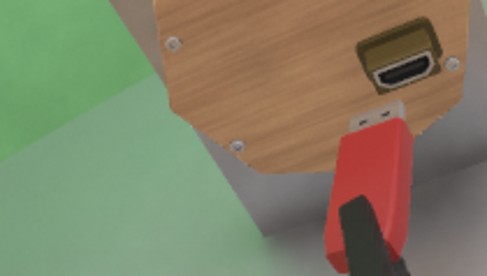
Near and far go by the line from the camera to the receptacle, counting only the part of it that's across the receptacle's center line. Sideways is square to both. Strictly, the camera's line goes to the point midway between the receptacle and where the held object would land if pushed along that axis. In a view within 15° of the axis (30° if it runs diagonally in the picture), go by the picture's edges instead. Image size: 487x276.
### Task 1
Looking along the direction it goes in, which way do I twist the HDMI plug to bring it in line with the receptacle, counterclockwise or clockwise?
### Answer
Twist it 6° clockwise.

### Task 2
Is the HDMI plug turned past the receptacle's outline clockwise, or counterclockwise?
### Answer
counterclockwise

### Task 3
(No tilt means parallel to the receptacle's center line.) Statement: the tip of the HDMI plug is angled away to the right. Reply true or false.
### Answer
true

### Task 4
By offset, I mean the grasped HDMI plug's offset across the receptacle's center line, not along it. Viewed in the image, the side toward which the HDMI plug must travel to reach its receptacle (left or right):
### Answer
Right

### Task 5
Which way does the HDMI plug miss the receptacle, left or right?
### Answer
left
